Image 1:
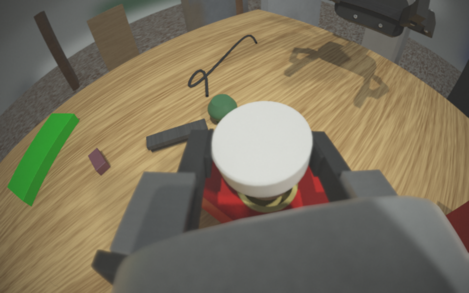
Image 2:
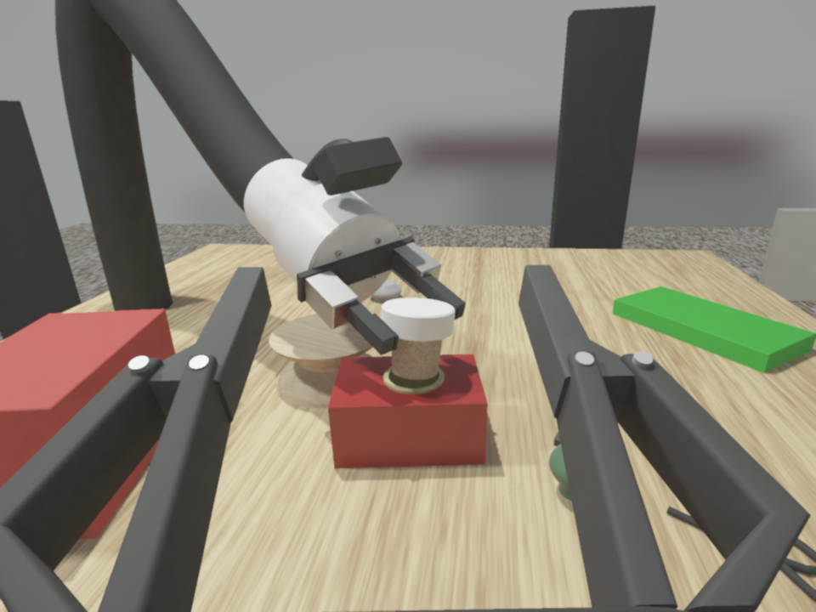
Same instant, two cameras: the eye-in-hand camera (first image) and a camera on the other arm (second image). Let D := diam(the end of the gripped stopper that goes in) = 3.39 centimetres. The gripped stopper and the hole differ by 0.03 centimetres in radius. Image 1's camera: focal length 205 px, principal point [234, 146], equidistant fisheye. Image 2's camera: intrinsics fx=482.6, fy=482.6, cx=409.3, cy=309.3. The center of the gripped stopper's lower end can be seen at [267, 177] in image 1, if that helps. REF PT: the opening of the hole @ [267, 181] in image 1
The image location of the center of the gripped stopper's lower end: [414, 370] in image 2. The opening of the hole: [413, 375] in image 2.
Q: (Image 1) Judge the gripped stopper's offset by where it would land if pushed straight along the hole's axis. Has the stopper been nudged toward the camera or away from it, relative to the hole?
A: Away from it
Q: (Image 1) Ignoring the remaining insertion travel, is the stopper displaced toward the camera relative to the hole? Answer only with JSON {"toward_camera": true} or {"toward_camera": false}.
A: {"toward_camera": false}
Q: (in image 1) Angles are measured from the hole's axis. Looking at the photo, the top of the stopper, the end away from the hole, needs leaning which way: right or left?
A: right
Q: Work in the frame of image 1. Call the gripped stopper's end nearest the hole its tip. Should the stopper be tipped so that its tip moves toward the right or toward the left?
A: Its tip should move toward the left.
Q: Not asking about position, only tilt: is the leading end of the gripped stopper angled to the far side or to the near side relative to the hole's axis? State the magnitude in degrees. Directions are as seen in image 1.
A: Far side, 4°
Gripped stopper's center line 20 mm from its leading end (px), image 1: [264, 162]
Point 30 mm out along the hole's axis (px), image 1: [270, 156]
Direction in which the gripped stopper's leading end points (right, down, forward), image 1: [0.21, 0.55, 0.81]
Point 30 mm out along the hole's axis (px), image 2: [412, 334]
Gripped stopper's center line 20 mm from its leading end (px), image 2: [416, 342]
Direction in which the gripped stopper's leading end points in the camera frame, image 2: [-0.05, 0.96, 0.26]
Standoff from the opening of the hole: 4.0 mm
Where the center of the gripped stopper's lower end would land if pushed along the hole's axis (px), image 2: [414, 375]
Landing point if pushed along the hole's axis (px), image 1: [266, 180]
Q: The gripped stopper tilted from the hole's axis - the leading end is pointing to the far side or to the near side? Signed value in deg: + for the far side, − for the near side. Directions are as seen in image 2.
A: -7
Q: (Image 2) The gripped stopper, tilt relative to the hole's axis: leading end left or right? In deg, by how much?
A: Left, 5°
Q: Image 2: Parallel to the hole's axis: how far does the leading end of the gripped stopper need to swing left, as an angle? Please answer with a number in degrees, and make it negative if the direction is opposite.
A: -5
